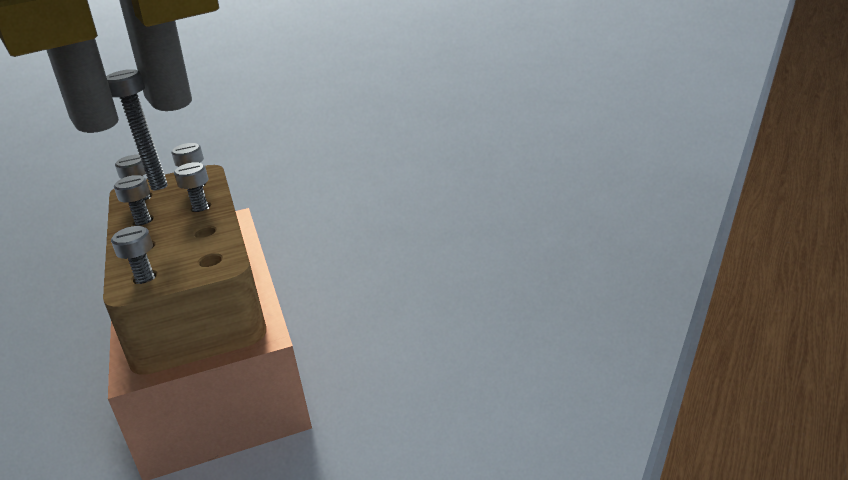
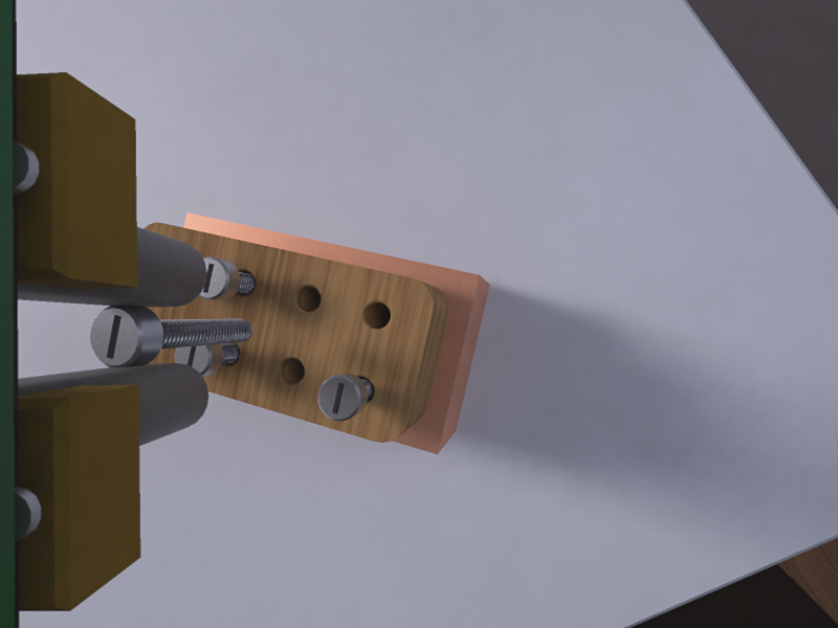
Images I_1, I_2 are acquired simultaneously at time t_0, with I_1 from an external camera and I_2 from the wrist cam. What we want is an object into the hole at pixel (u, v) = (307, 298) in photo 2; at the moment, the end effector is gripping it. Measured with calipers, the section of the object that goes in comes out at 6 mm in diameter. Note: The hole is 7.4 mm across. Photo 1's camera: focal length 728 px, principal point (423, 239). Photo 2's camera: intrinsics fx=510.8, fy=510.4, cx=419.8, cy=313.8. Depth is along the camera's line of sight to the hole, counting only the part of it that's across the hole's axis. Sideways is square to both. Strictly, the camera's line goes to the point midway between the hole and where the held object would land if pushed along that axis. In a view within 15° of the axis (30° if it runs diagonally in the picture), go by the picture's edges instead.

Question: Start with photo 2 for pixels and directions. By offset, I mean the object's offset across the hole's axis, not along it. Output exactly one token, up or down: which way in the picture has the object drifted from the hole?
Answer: down
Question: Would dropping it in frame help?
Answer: No
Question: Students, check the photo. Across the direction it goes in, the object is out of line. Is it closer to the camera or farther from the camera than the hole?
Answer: Farther
